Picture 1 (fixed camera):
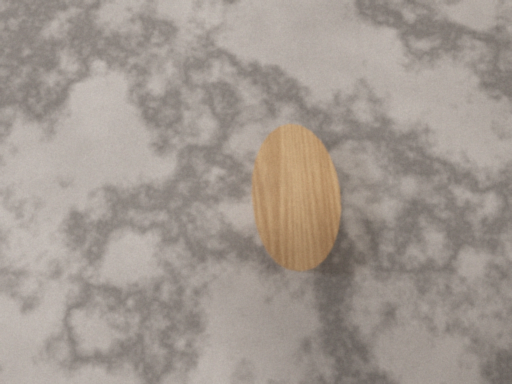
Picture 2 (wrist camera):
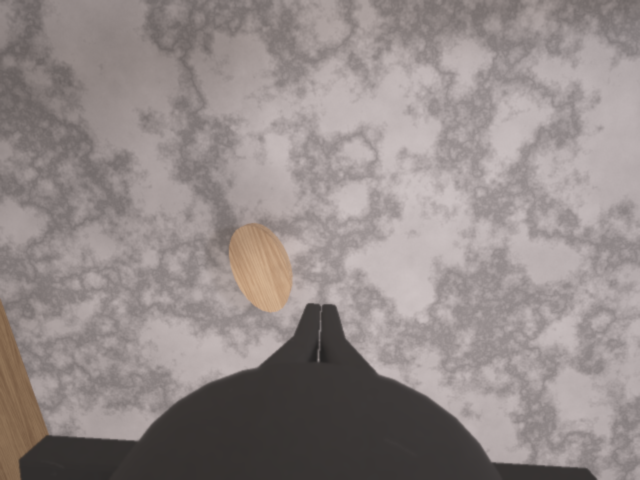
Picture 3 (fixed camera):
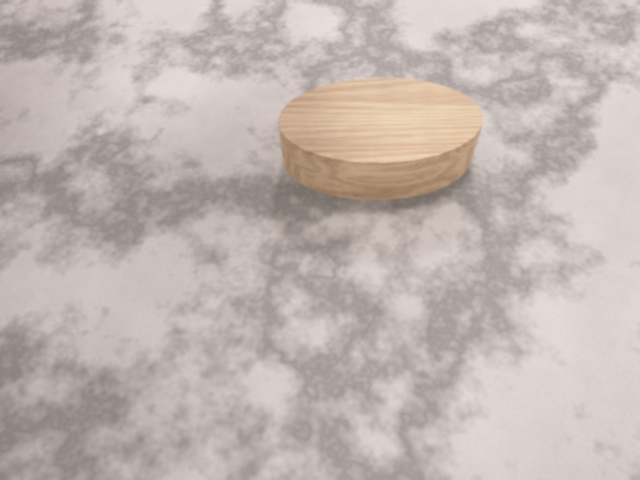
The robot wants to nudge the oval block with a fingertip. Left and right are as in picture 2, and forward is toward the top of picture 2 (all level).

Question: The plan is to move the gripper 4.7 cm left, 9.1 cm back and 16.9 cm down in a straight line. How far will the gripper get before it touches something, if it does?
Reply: All the way
